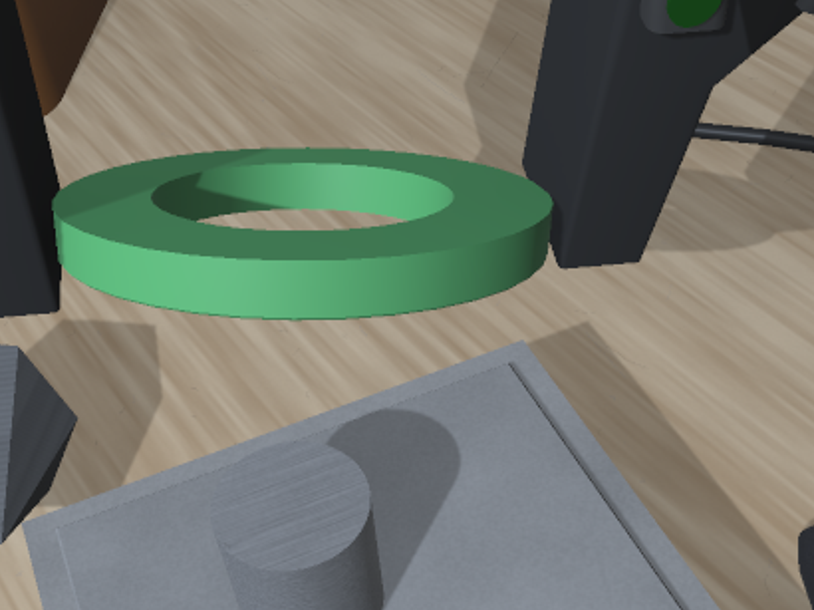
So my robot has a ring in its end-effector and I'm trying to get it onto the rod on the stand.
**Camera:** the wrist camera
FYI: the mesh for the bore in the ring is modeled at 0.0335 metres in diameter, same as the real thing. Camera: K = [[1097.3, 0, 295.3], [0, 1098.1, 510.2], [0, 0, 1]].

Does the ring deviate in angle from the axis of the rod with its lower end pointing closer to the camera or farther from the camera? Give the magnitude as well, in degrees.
Closer, 23.7°
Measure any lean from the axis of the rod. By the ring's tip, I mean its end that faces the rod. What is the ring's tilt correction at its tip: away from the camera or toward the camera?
The tip needs 23.7° away from the camera.
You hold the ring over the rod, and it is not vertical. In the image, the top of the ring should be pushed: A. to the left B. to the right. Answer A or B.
A
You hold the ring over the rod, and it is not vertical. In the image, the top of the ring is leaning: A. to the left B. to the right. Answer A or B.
B
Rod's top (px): (289, 503)
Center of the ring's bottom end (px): (302, 243)
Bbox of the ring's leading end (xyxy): [58, 190, 545, 321]
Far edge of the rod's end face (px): (278, 443)
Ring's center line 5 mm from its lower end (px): (302, 198)
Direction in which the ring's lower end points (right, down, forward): [0.00, 0.88, 0.48]
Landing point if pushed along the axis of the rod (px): (344, 498)
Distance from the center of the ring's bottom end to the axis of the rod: 8 mm
